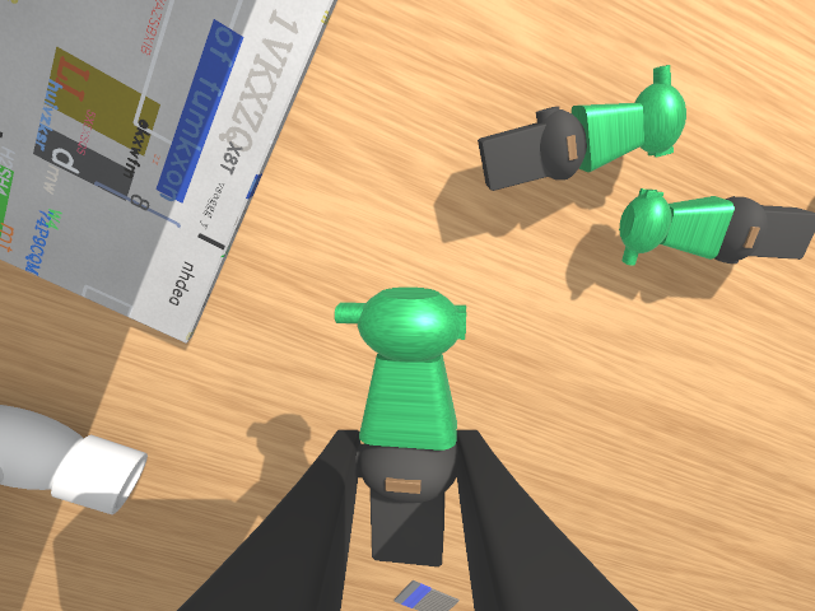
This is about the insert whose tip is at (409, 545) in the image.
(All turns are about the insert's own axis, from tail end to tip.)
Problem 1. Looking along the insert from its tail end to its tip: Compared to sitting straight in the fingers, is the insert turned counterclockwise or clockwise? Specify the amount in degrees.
7 degrees clockwise
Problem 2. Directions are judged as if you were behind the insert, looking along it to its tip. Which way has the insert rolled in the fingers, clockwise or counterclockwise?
Clockwise
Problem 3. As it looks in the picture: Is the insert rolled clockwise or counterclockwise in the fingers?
Clockwise
